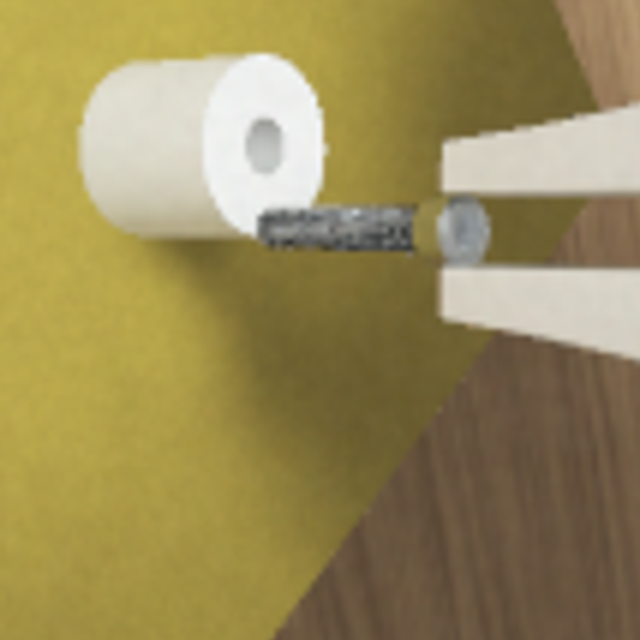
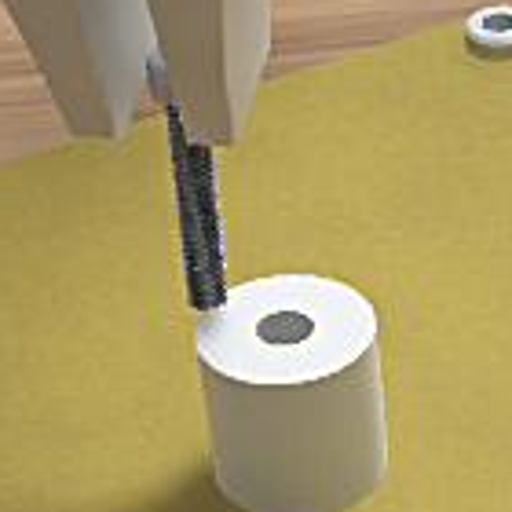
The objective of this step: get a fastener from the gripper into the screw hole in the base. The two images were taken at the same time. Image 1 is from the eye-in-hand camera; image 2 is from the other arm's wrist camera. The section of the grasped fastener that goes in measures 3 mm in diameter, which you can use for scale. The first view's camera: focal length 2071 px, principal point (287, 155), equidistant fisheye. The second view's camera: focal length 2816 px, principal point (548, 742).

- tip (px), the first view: (271, 226)
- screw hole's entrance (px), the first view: (265, 146)
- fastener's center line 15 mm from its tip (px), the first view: (426, 230)
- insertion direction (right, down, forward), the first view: [-0.75, 0.01, 0.66]
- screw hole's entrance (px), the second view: (284, 328)
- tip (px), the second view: (207, 302)
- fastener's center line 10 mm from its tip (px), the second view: (193, 173)
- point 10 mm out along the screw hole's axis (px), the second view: (270, 208)
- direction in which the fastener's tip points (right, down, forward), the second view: [0.02, 0.78, 0.62]
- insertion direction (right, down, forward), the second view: [0.03, 0.71, 0.70]
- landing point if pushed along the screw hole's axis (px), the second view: (210, 316)
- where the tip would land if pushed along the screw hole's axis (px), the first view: (257, 226)
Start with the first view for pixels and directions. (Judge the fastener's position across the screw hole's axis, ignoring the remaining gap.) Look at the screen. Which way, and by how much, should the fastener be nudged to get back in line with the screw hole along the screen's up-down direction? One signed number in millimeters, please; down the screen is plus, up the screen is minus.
-5.6 mm
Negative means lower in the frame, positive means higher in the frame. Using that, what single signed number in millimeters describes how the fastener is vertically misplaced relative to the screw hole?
-5.6 mm
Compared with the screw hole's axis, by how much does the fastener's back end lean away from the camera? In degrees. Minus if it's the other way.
-7
